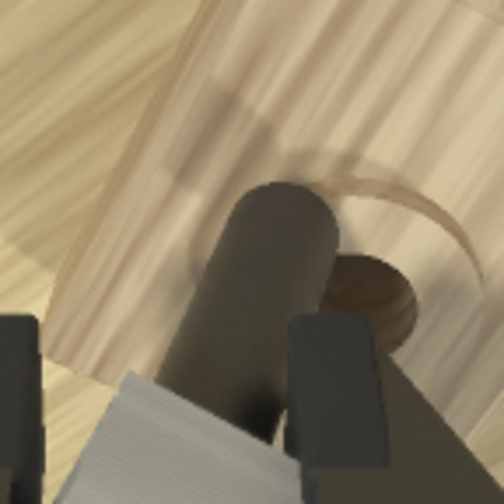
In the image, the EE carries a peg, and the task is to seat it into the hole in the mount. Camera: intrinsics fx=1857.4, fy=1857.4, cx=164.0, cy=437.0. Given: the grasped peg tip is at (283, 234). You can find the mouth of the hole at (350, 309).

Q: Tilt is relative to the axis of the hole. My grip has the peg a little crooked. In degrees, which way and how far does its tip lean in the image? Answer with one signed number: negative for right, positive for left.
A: -7°

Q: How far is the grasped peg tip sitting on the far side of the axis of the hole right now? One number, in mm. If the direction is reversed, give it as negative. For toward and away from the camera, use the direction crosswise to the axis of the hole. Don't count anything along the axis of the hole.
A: -7.6

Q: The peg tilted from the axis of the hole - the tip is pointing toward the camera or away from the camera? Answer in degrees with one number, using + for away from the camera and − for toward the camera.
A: +4

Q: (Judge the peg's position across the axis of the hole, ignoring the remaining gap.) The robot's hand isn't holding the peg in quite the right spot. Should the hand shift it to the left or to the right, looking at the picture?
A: It should shift it to the right.

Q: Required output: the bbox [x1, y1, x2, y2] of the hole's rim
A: [284, 253, 417, 363]

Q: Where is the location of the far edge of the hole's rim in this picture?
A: (344, 363)

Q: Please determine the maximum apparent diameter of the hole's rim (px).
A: 134 px

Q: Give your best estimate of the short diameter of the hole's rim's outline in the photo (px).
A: 110 px

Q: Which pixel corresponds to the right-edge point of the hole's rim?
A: (417, 315)

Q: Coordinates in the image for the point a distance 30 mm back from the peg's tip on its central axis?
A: (198, 447)

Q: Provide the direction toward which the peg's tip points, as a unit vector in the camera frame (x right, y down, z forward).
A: [0.23, -0.54, 0.81]

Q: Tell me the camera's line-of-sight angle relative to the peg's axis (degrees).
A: 29°

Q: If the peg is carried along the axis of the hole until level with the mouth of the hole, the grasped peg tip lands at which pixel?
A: (284, 221)
